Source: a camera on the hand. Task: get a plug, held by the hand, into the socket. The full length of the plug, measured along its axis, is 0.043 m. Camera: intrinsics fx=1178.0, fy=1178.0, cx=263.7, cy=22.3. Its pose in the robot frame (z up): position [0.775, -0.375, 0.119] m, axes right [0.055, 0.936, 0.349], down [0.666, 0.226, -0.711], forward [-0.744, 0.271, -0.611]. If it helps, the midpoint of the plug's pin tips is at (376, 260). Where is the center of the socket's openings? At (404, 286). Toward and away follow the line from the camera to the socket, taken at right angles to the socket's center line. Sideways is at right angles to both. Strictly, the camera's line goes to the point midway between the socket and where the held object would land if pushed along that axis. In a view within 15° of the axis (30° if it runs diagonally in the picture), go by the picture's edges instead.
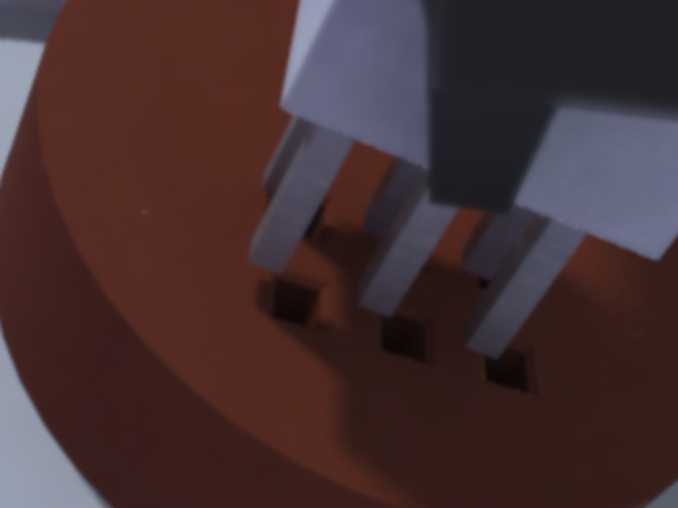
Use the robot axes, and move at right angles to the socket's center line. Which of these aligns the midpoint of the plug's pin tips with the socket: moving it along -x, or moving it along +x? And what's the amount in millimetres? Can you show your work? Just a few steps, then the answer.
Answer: Move right ≈ 4.0 mm, along [0.58, 0.82, 0.00]
Move farther from the camera ≈ 2.3 mm, along [-0.82, 0.58, 0.00]
x: 4.0 × 0.58 + 2.3 × -0.82 = 0.4 mm
Answer: +x, 0.4 mm
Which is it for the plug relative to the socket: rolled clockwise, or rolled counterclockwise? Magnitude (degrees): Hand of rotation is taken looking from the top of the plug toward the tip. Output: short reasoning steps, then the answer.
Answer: Across its tip, its midline runs from (257, 213) to (493, 306)
Matched to the socket, that would run from (256, 221) to (491, 298)
So it's rolled about 6° clockwise
Answer: clockwise, 6°
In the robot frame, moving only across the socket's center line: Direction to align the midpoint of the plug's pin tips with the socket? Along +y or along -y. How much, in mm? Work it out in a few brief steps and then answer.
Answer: Move right ≈ 4.0 mm, along [0.58, 0.82, 0.00]
Move farther from the camera ≈ 2.3 mm, along [-0.82, 0.58, 0.00]
y: 4.0 × 0.82 + 2.3 × 0.58 = 4.6 mm
Answer: +y, 4.6 mm
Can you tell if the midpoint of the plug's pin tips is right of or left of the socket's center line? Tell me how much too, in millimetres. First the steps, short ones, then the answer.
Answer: Tip at (376, 260), socket at (404, 286)
Gap along the axis ≈ 2.8 mm
Pushed straight in, it lands at (365, 275)
Its miss has a component of 38.0 px left
Scale that way ≈ 9.41 px/mm
Offset = 38.0 / 9.41 = 4.0 mm
Answer: left, 4.0 mm
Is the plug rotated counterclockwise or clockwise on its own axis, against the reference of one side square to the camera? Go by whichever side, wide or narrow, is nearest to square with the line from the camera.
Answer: counterclockwise
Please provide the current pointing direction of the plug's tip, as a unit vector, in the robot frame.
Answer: [0.15, -0.04, -0.99]
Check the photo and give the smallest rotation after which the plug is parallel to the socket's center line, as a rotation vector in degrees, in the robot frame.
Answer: [2, 9, 0]
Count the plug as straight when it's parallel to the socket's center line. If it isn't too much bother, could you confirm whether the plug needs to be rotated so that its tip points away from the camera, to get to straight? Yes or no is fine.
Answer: Yes
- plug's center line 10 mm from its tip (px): (416, 192)
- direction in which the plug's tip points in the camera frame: [-0.37, 0.79, 0.48]
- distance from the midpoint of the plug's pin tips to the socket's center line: 4.6 mm
